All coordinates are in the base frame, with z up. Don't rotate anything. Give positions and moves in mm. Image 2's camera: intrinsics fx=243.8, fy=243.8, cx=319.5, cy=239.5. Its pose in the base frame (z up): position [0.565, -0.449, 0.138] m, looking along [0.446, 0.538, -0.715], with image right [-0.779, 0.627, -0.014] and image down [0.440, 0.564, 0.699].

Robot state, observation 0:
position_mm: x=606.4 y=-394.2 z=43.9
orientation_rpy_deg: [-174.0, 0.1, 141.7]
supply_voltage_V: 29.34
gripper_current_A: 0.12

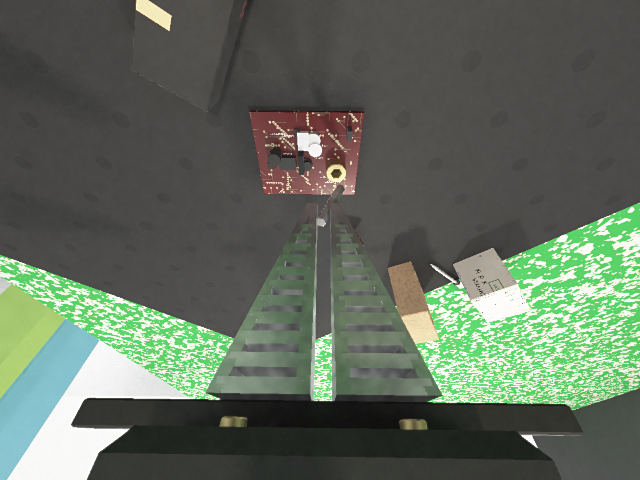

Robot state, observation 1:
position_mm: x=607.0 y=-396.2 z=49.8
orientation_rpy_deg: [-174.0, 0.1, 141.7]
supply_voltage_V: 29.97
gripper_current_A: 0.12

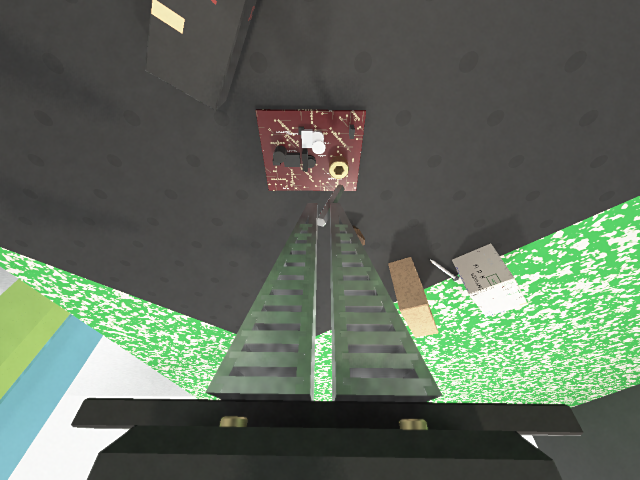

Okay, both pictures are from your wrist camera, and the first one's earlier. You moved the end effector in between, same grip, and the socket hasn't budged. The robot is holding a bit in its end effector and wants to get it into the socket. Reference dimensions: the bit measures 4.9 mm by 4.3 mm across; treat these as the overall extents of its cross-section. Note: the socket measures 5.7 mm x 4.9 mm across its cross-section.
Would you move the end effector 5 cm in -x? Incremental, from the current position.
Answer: x=-50.0 y=0.0 z=0.0

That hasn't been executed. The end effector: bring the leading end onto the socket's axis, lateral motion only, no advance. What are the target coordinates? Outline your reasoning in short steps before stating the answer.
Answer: Now at x=607.0 y=-396.2 z=49.8
Move by x=-0.1 y=-0.2 z=0.0
x: 607.0 - 0.1 = 606.9
y: -396.2 - 0.2 = -396.4
z: 49.8 + 0.0 = 49.8
So: x=606.9 y=-396.4 z=49.8
